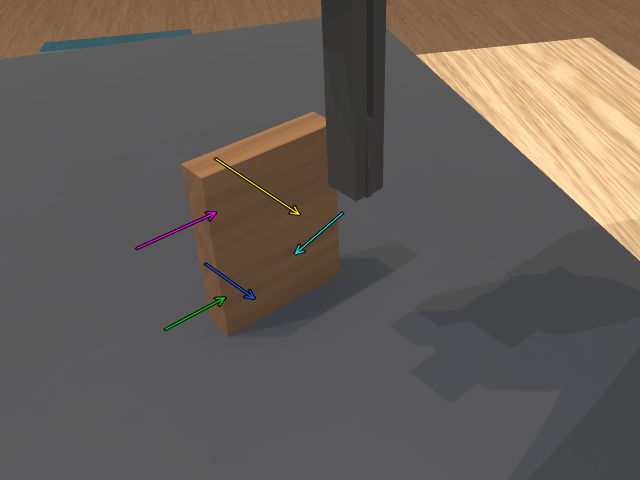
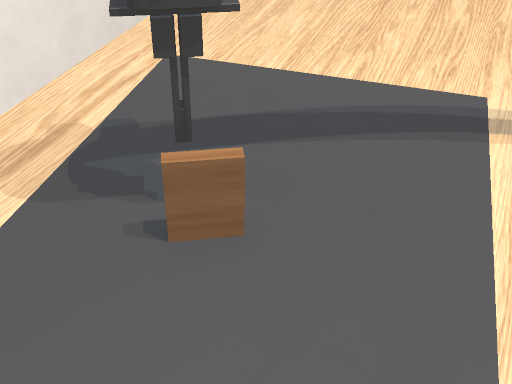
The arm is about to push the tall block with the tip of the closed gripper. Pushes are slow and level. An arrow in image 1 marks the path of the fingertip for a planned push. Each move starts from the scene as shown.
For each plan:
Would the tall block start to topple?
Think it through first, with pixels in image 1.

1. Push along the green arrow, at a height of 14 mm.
Center of mass: (270, 225)
Path: (165, 329) to (224, 298)
The push is 14 mm up, and the edge of the base is 31 mm past the center of mass.
Tipping takes table friction over about 2.2, and most tables have less.
Answer: No

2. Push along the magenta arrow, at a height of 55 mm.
Center of mass: (270, 225)
Path: (136, 248) to (215, 212)
The push is 55 mm up, and the edge of the base is 31 mm past the center of mass.
Tipping takes table friction over about 0.6, and most tables have less.
Answer: No

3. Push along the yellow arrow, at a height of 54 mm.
Center of mass: (270, 225)
Path: (215, 158) to (298, 214)
The push is 54 mm up, and the edge of the base is 7 mm past the center of mass.
Tipping takes table friction over about 0.1, and most tables have more.
Answer: Yes
